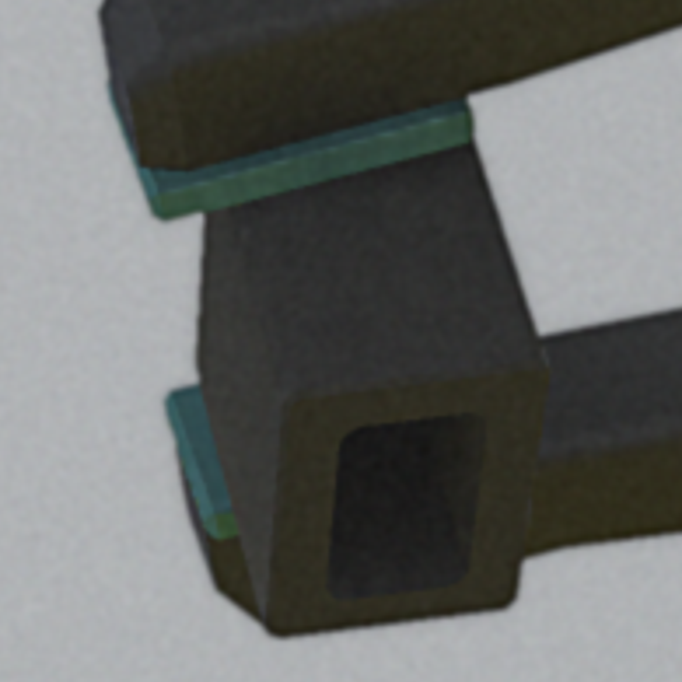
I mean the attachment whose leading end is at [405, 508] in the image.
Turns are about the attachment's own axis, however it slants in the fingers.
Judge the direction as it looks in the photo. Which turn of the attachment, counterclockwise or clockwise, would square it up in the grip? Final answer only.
Counterclockwise
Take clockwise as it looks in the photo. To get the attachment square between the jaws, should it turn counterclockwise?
Yes
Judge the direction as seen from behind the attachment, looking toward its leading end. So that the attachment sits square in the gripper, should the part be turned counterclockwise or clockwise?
Clockwise
